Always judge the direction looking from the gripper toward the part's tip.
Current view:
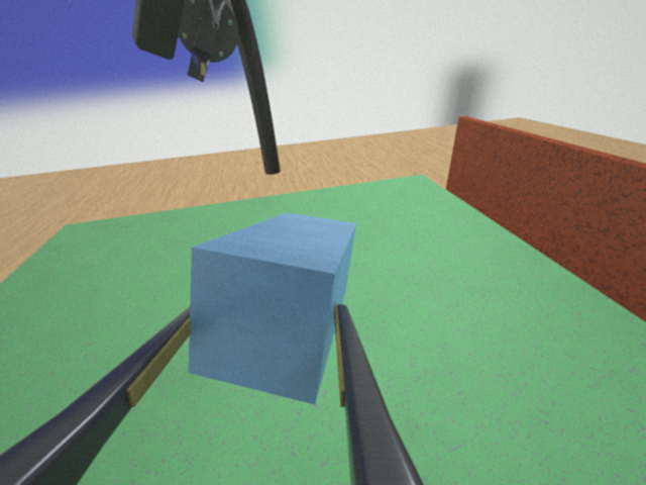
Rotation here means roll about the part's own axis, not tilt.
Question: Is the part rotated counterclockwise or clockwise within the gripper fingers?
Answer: Clockwise
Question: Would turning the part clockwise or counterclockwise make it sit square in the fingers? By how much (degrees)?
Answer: Counterclockwise, 7.8°
